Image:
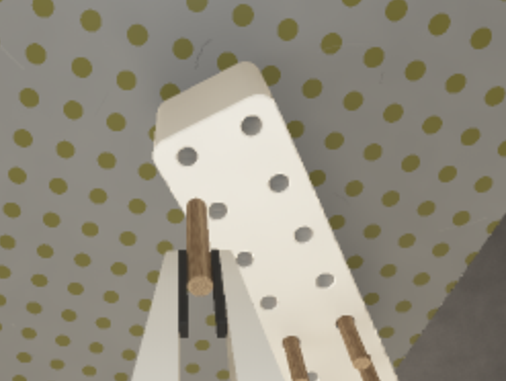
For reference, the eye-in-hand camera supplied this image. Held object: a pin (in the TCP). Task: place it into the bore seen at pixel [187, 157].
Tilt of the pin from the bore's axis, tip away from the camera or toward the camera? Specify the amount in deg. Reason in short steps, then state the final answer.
If it were straight, the pin would be seen about 29° from end-on
It's seen about 29° from end-on
Its rear end leans 29 - 29 = 0°
Answer: 0°
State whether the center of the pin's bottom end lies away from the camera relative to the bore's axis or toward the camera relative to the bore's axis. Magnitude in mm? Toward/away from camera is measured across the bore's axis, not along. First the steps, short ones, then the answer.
Tip at [196, 207], bore at [187, 157]
Gap along the axis ≈ 17.5 mm
Pushed straight in, it lands at [194, 183]
Its miss has a component of 26.0 px away from the camera
Scale that way ≈ 2.63 px/mm
Offset = 26.0 / 2.63 = 9.9 mm
Answer: Away, 9.9 mm
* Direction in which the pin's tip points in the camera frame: [0.00, -0.51, 0.86]
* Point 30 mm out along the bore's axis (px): [188, 198]
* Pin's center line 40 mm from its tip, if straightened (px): [200, 281]
